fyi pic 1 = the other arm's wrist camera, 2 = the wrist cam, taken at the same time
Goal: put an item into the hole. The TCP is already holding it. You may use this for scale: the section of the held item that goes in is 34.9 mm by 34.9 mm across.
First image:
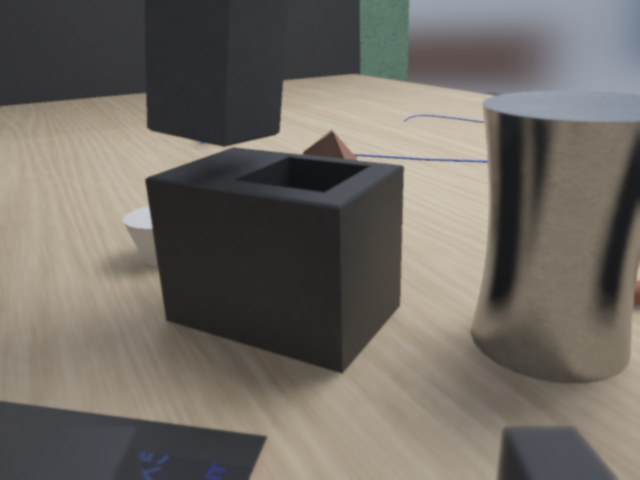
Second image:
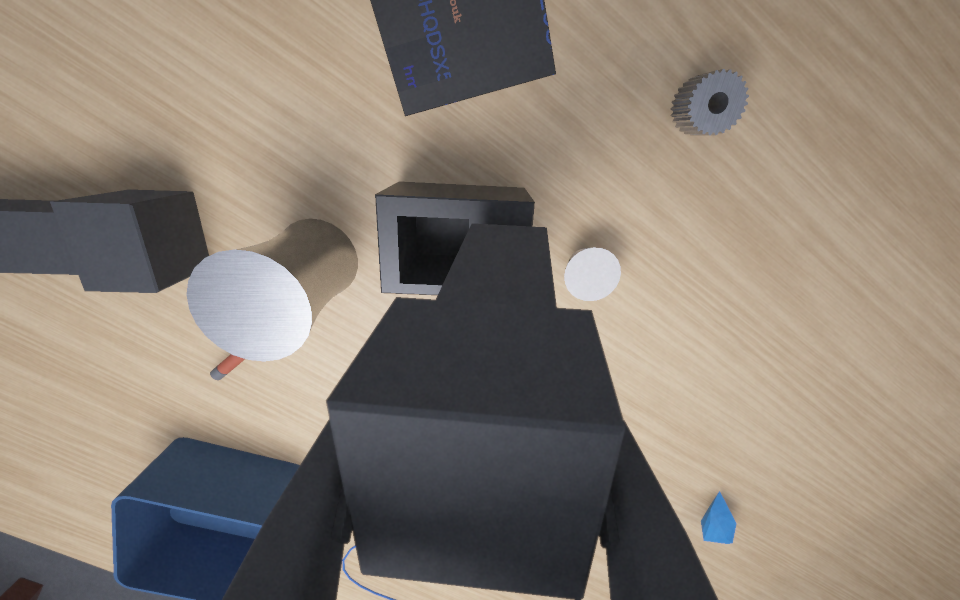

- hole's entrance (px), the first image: (304, 172)
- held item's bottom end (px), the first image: (215, 133)
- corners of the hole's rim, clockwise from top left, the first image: (233, 180), (288, 156), (371, 165), (324, 192)
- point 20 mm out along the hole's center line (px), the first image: (302, 115)
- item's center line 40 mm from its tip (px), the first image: (218, 19)
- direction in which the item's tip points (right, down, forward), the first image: [-0.09, 0.93, 0.36]
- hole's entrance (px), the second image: (433, 252)
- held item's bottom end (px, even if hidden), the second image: (507, 259)
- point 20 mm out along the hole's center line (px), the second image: (428, 264)
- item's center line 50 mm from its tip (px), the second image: (500, 306)
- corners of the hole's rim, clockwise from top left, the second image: (396, 215), (469, 219), (467, 286), (399, 283)
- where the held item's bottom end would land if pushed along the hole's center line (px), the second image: (506, 253)
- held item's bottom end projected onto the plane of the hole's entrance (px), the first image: (218, 163)
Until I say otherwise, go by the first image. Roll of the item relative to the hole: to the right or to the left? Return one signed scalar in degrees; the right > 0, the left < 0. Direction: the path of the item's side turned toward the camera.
1
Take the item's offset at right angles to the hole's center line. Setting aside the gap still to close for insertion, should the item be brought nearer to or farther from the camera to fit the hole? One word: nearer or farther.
nearer
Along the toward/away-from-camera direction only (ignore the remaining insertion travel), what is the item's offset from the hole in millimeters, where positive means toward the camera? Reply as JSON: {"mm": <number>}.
{"mm": -20.8}
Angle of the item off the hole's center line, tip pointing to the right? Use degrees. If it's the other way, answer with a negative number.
-7
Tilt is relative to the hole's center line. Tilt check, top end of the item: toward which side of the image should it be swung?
Left
